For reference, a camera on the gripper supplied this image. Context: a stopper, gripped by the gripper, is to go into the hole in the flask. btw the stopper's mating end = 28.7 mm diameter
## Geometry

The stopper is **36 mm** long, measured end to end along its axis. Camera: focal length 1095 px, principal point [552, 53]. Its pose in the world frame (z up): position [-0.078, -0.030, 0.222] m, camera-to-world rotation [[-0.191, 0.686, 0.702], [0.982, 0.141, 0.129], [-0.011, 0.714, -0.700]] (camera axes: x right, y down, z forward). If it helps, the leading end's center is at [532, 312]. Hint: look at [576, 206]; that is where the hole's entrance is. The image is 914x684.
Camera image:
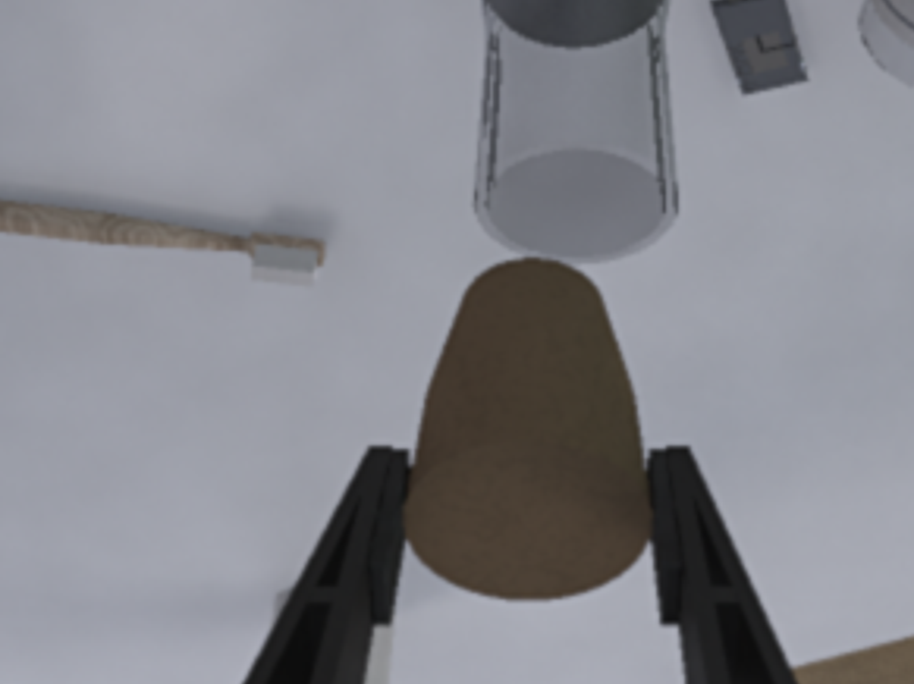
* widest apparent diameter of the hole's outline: 180 px
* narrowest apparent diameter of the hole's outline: 108 px
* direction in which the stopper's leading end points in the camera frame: [0.00, -0.51, 0.86]
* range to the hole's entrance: 17.7 cm
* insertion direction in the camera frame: [0.01, -0.71, 0.70]
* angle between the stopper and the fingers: 12.3°
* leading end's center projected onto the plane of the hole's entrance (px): [535, 215]
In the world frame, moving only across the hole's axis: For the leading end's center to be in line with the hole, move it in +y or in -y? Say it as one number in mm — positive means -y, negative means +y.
-6
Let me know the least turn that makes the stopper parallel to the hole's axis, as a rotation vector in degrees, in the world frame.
[-2, 15, 0]
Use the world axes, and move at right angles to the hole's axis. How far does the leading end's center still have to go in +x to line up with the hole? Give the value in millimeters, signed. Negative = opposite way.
-4
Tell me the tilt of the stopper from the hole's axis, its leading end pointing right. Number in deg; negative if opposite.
-0.5
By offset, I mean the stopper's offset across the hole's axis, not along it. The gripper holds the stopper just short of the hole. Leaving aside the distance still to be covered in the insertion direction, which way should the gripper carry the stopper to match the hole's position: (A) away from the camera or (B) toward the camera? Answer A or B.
B
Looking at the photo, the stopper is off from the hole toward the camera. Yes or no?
No
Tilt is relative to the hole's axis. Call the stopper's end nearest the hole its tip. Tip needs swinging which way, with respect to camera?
Toward the camera.
